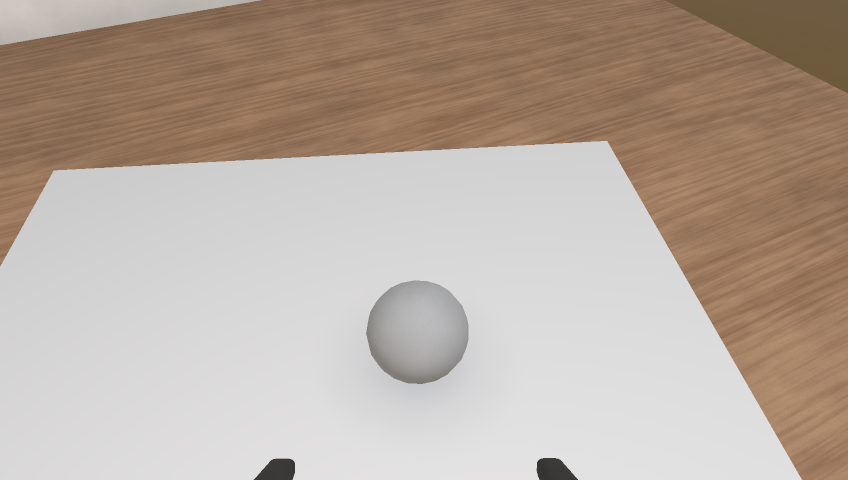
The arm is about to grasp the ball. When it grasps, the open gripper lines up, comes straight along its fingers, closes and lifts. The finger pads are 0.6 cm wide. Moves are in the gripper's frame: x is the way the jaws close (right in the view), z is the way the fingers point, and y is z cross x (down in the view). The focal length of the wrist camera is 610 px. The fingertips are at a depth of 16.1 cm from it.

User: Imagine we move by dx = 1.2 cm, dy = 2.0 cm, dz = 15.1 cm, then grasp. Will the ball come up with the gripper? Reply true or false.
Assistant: false

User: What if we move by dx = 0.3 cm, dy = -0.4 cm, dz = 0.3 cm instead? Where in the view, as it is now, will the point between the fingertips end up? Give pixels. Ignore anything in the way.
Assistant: [426, 448]

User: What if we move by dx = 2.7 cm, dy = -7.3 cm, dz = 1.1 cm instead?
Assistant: [514, 193]
